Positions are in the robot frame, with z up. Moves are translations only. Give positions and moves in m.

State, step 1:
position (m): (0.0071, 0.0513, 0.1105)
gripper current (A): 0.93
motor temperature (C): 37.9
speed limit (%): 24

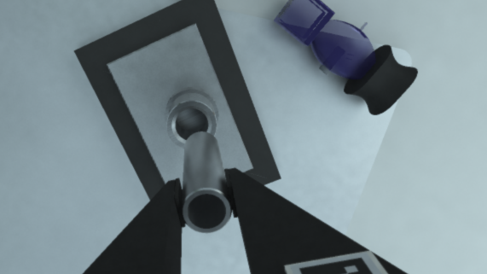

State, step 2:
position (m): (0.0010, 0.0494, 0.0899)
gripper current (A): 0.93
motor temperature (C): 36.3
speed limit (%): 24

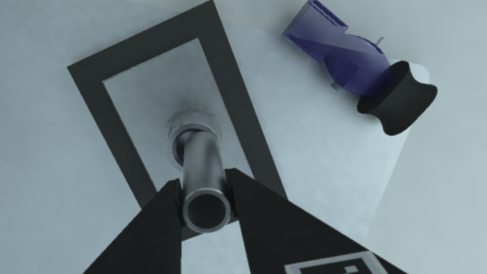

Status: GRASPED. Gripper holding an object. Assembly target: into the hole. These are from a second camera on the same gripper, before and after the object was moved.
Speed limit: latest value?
24%

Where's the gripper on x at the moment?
0.0010 m

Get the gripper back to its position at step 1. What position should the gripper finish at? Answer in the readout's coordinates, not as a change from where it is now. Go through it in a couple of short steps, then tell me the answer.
Now at (0.0010, 0.0494, 0.0899)
Move by (0.0061, 0.0019, 0.0206)
x: 0.0010 + 0.0061 = 0.0071
y: 0.0494 + 0.0019 = 0.0513
z: 0.0899 + 0.0206 = 0.1105
Final answer: (0.0071, 0.0513, 0.1105)
